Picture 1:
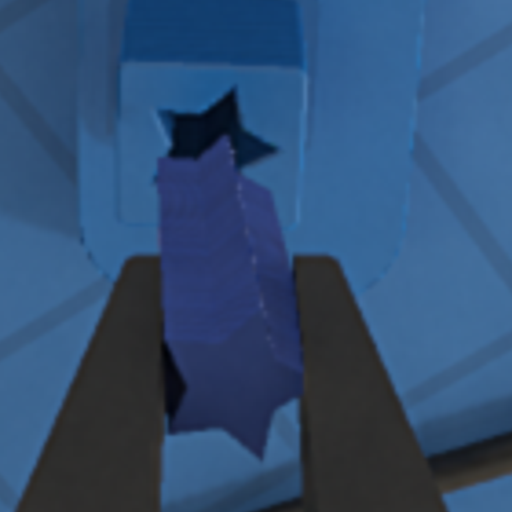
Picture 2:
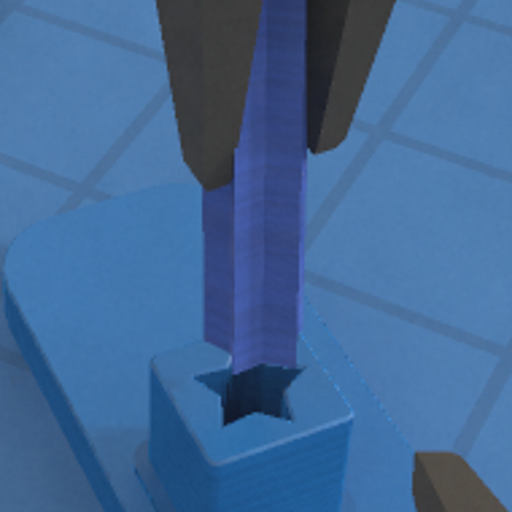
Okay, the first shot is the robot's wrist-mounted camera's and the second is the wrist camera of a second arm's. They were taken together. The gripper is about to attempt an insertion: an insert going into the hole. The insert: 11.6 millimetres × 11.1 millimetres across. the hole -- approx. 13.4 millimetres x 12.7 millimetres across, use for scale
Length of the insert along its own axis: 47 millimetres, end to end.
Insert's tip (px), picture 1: (208, 191)
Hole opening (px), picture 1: (209, 148)
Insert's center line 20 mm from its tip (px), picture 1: (217, 260)
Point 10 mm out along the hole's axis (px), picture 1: (208, 195)
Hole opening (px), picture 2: (250, 384)
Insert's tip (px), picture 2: (256, 345)
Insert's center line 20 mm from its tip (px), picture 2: (258, 199)
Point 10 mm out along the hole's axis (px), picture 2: (254, 328)
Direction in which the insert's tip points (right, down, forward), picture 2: [0.05, 0.84, 0.55]
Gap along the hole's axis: 7.9 mm
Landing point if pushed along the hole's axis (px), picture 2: (253, 389)
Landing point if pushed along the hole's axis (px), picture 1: (209, 155)
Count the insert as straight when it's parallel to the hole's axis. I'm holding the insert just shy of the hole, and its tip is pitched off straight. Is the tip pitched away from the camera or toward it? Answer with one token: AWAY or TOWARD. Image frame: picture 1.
AWAY
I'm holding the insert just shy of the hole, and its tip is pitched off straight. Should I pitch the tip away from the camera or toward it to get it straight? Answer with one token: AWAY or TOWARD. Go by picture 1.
TOWARD
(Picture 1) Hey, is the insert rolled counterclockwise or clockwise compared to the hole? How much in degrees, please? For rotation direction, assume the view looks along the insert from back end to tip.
2° counterclockwise
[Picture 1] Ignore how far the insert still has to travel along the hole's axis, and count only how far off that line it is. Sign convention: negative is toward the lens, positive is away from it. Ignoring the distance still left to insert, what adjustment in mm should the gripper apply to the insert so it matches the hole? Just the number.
-0.7
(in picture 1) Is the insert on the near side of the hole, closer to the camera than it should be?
No
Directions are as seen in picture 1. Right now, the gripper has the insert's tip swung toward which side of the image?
Left
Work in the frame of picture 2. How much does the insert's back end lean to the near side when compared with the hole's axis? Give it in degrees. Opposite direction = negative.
-11
